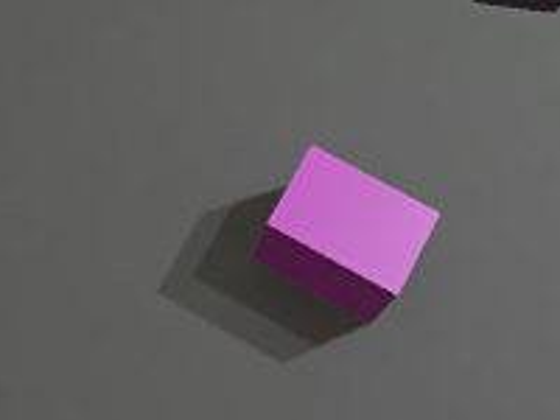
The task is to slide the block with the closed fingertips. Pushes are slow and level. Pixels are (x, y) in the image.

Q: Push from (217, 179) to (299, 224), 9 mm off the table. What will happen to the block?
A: It slides along with almost no turn.
